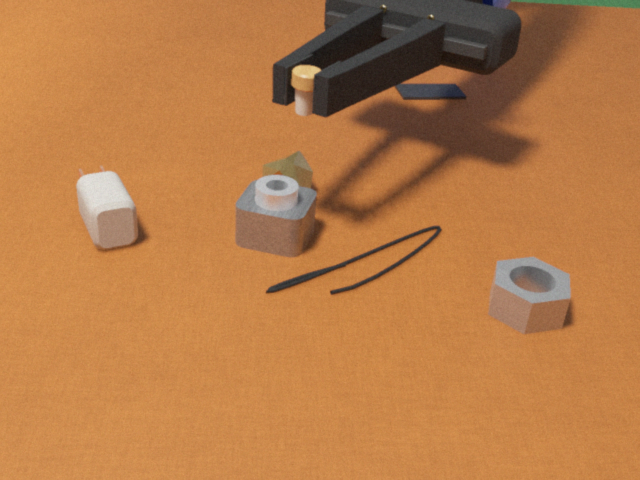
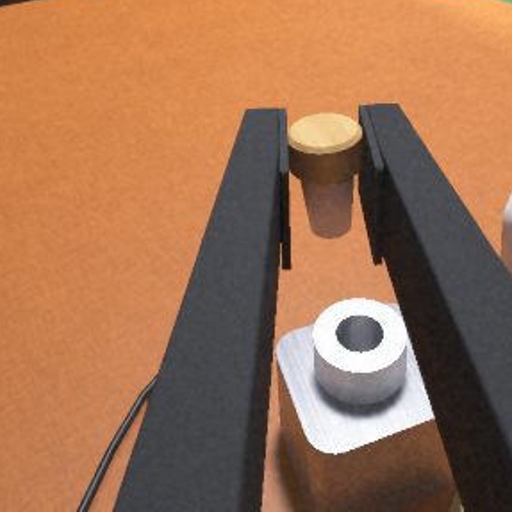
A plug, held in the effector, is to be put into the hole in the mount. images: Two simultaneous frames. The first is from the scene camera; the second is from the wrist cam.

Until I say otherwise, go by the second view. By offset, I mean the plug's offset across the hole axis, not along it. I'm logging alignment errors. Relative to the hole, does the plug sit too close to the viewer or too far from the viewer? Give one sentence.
It sits too close to the viewer.
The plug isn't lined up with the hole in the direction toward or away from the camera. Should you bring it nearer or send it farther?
Farther
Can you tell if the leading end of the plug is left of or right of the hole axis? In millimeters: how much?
left, 6.4 mm
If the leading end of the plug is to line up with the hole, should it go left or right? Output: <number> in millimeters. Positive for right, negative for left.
+6.4
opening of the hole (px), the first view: x=277, y=185
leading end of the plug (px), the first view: x=304, y=112
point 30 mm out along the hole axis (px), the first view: x=279, y=137
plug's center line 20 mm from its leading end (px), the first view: x=307, y=78
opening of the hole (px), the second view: x=359, y=333
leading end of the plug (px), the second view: x=330, y=225
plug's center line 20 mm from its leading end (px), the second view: x=324, y=146
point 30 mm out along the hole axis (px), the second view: x=357, y=235
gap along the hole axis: 42.8 mm
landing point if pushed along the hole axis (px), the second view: x=335, y=376
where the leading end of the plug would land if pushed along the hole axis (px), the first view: x=299, y=180
